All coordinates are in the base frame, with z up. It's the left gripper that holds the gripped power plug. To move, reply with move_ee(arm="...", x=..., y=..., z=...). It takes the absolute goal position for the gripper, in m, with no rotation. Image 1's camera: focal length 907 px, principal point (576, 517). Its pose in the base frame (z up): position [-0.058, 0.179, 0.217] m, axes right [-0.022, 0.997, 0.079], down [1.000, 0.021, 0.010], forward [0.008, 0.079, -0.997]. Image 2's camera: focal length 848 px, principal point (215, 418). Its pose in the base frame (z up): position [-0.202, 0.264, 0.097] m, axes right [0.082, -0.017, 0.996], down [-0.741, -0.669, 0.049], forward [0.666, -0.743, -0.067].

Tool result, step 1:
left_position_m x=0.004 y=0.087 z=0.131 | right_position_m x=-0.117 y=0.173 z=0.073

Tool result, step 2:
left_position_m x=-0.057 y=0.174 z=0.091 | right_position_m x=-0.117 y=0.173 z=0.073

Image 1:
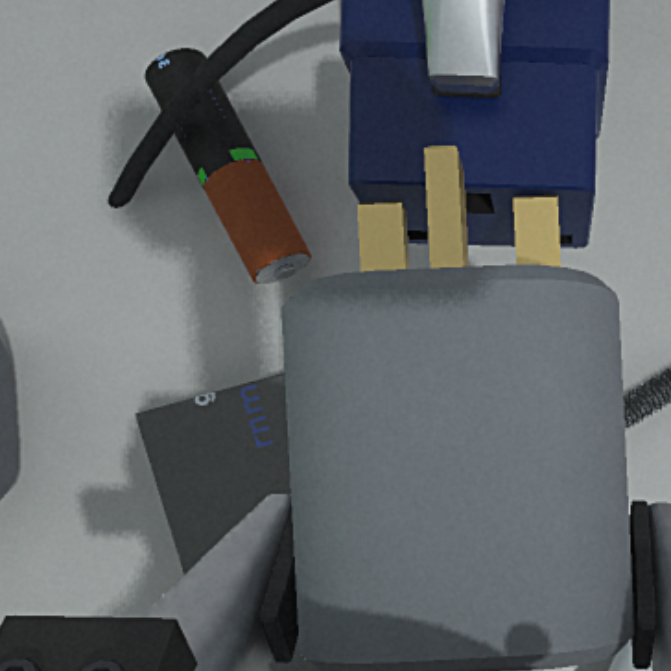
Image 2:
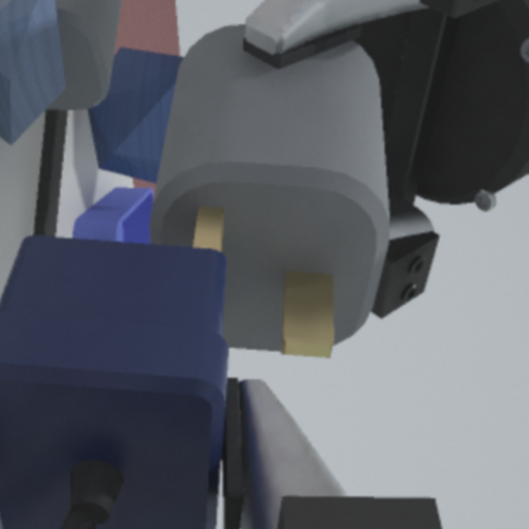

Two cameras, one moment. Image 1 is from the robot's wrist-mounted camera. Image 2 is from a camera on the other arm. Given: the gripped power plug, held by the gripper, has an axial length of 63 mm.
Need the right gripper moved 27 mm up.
move_ee(arm="right", x=-0.117, y=0.173, z=0.100)
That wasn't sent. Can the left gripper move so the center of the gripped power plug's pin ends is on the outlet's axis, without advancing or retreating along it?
move_ee(arm="left", x=-0.057, y=0.177, z=0.070)
